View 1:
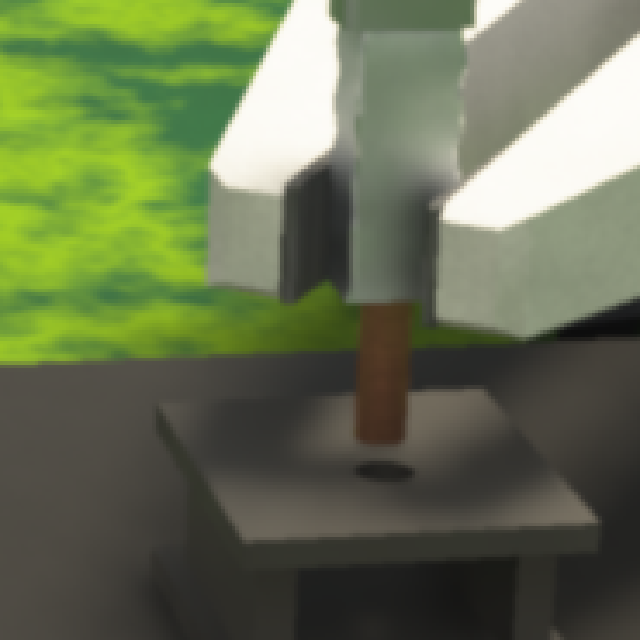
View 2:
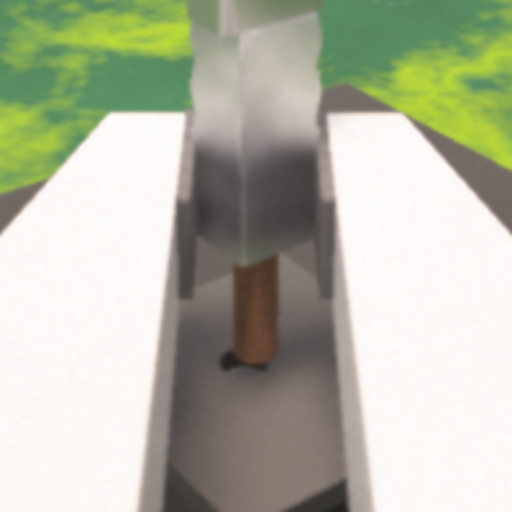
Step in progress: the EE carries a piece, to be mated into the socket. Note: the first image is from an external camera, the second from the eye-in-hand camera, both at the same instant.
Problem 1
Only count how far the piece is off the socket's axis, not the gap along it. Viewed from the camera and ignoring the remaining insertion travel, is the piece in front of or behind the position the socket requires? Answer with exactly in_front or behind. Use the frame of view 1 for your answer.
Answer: behind
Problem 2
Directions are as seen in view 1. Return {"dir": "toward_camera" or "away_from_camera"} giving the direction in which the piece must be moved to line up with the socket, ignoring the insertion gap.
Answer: {"dir": "toward_camera"}
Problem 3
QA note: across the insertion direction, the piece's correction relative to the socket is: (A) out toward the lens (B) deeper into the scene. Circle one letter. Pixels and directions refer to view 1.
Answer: A
